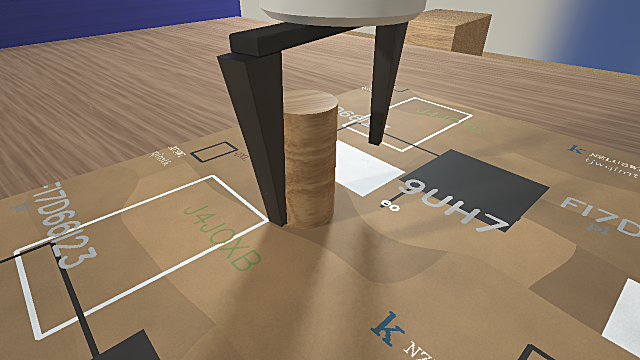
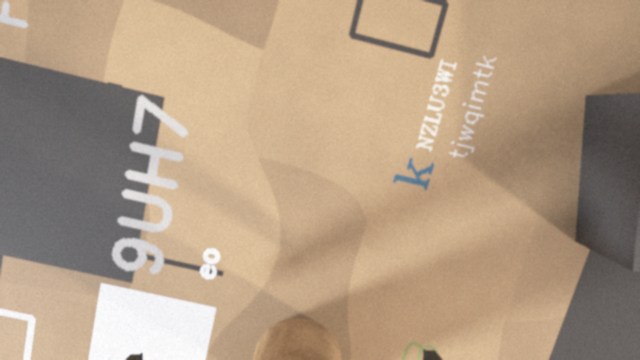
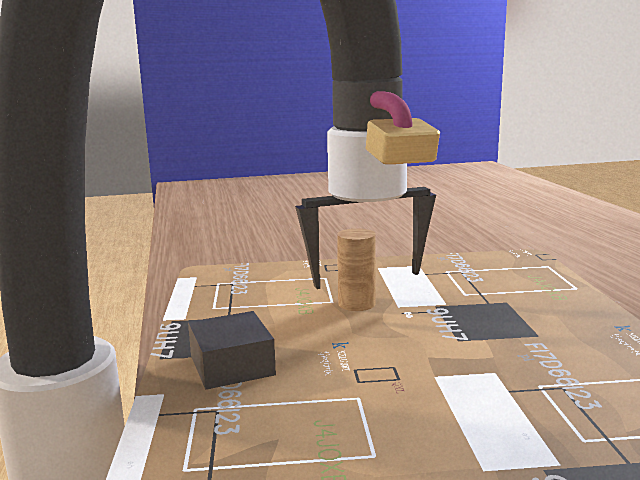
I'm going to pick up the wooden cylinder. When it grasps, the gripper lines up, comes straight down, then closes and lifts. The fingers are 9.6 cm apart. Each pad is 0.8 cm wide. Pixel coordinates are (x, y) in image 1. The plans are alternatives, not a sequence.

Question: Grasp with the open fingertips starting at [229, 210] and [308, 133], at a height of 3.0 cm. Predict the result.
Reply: It slips out as the fingers close.

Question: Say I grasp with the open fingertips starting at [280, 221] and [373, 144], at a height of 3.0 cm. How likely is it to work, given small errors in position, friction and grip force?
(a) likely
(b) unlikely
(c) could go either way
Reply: b

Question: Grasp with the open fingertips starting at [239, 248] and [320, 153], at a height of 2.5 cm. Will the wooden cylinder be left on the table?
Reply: No.

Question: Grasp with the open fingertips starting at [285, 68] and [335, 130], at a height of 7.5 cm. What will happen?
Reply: The fingers miss it, and close on air.

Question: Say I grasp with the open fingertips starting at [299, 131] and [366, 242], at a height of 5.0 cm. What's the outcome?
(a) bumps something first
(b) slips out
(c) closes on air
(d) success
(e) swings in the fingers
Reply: a

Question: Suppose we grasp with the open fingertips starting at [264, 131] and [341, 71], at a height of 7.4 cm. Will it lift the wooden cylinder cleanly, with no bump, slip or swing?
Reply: No.
